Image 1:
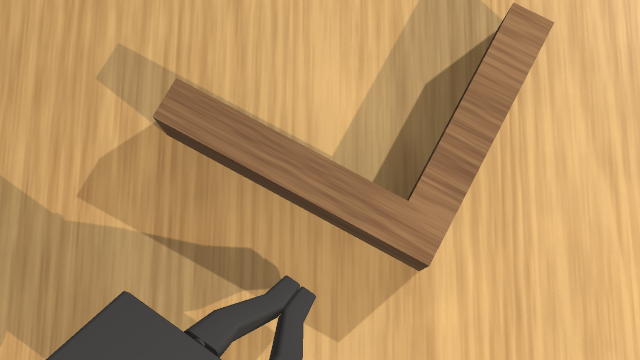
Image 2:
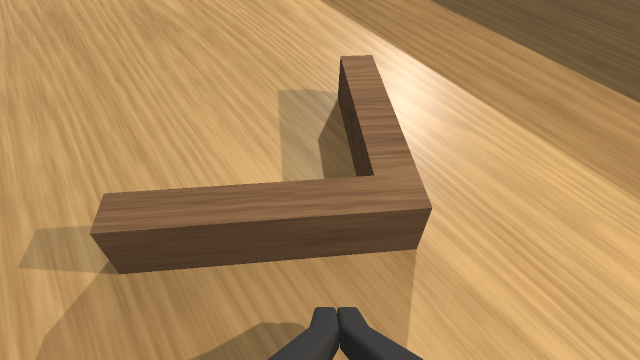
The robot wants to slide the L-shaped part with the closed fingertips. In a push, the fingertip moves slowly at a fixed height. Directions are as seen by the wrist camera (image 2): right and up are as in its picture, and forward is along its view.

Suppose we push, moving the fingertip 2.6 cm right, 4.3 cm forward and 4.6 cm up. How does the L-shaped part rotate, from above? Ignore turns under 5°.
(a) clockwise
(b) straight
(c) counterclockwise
c
